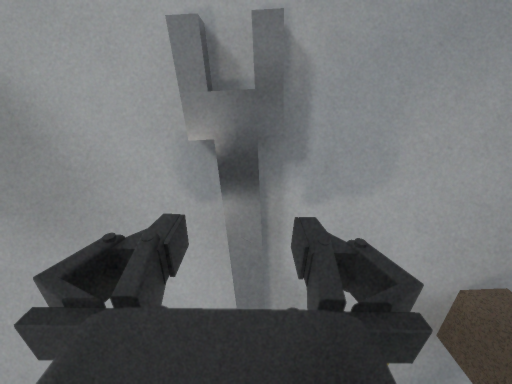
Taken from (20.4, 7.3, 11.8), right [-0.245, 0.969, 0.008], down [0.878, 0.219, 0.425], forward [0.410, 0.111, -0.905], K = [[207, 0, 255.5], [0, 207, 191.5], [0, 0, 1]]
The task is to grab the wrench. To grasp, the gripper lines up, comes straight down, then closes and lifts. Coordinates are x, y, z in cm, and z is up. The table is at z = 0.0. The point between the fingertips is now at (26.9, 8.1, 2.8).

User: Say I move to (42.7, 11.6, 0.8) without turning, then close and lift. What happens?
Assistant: It swings in the fingers, since they grip too far from its center of mass.
